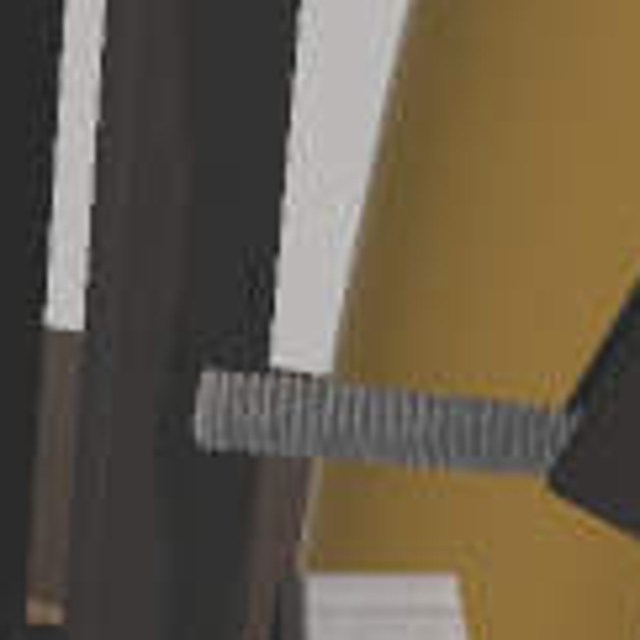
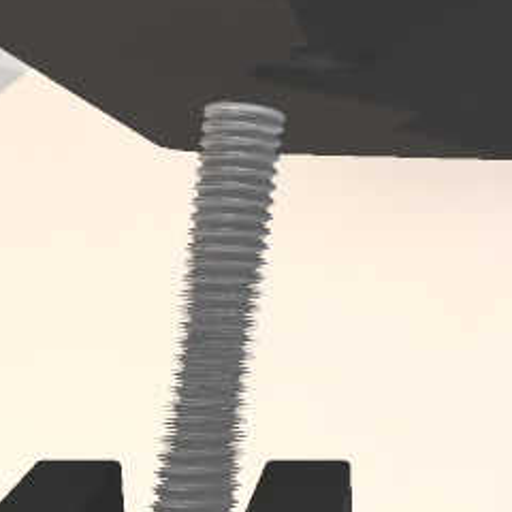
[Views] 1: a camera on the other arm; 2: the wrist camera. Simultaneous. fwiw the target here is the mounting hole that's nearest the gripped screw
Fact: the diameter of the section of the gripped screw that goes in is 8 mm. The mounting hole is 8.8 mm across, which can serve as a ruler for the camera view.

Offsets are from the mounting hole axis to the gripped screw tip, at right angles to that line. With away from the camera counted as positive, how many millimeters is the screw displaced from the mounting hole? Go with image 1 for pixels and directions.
-8.2 mm
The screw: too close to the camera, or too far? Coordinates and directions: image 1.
Too close
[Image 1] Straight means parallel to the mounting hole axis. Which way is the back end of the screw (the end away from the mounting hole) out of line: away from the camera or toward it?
Toward it
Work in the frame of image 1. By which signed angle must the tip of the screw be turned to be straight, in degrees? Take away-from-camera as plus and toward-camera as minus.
-2.9°
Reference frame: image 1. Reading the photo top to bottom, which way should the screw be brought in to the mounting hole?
Toward the top
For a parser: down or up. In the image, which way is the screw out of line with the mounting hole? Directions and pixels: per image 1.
down
